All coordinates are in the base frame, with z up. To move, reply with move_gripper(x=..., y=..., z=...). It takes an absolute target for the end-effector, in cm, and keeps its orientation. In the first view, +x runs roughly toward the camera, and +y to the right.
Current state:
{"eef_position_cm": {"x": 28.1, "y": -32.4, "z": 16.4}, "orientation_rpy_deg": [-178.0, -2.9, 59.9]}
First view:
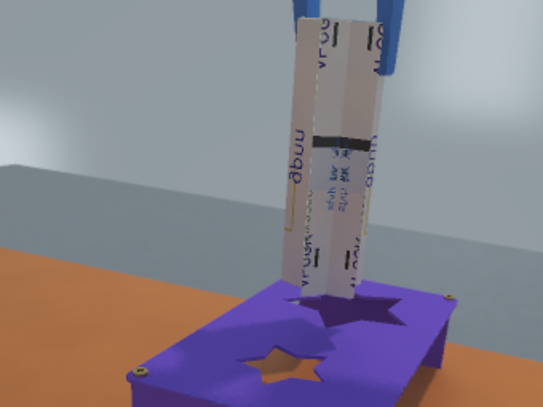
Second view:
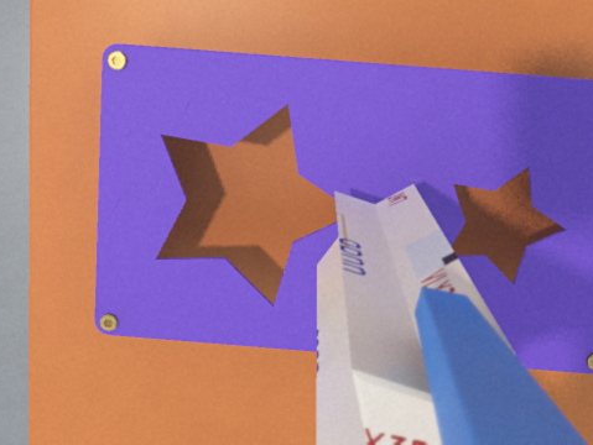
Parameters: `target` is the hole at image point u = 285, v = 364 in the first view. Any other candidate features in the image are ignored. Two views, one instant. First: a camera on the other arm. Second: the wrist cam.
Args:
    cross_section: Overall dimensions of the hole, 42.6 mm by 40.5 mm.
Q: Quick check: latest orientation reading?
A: [-178.0, -2.9, 59.9]
